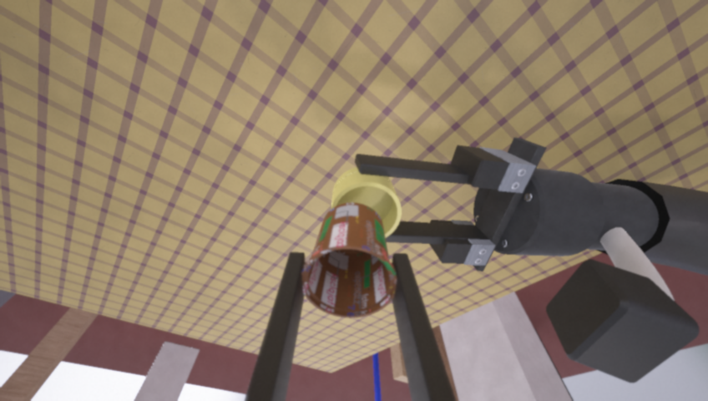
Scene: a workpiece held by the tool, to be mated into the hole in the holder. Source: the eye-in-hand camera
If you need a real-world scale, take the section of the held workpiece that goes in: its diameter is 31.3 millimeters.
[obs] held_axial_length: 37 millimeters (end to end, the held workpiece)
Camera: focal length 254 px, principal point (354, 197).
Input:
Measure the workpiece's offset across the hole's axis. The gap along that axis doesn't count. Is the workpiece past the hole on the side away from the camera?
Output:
Yes

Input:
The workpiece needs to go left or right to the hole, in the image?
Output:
Right

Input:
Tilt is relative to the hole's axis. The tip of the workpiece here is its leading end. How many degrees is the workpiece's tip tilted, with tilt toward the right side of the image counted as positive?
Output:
4°

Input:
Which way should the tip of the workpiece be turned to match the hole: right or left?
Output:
Left
